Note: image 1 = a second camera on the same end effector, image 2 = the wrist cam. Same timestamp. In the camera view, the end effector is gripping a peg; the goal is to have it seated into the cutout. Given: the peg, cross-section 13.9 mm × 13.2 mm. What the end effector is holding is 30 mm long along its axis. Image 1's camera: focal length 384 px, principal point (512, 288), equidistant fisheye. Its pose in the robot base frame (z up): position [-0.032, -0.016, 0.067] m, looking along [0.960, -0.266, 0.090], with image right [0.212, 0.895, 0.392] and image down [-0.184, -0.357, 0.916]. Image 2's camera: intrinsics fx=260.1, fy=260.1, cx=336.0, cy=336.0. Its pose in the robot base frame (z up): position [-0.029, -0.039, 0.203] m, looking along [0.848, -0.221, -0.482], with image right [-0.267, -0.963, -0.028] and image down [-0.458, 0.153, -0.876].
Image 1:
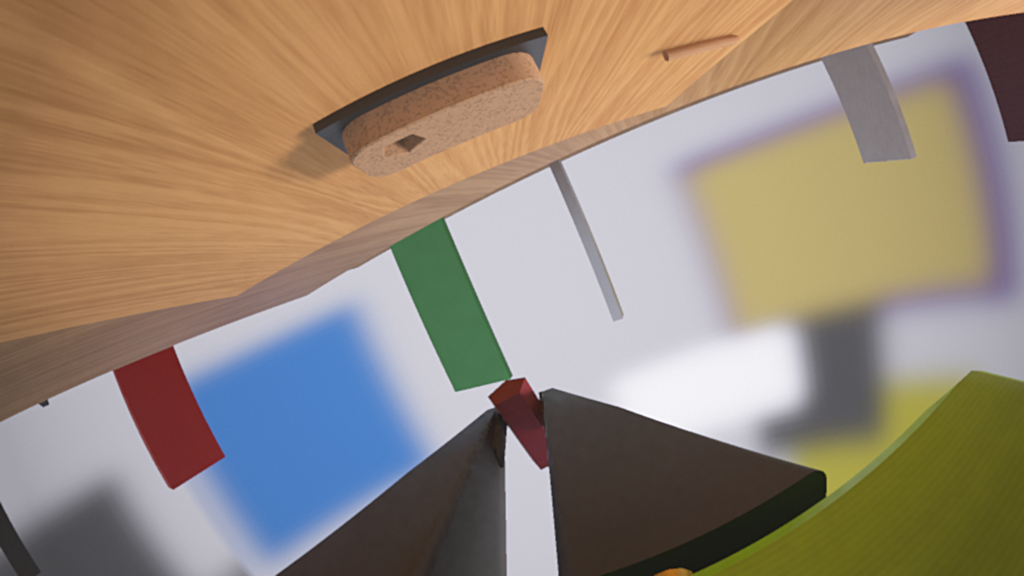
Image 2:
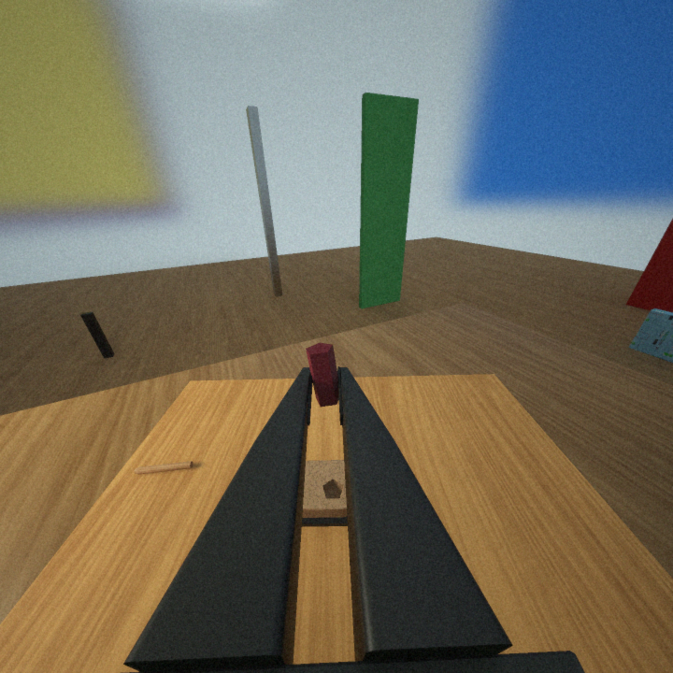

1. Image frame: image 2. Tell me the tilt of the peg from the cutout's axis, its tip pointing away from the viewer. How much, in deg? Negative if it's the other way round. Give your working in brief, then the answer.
Tip at (328, 399)
30 mm back along its center line: (319, 348)
If it were straight, that would be at (325, 351)
The difference has a component of 4.2 px away from the viewer
At about 1.08 px/mm, that's 4.2 / 1.08 = 3.9 mm
Its back end leans asin(3.9 / 30) = 7° that way, so its tip points toward the viewer
=> -7
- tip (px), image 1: (506, 390)
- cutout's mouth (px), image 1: (403, 146)
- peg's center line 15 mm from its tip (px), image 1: (528, 424)
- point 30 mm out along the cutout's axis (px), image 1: (438, 232)
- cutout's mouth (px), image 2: (333, 489)
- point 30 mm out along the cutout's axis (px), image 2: (331, 461)
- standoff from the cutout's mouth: 83.4 mm
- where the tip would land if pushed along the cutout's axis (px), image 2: (333, 490)
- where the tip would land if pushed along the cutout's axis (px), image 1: (401, 145)
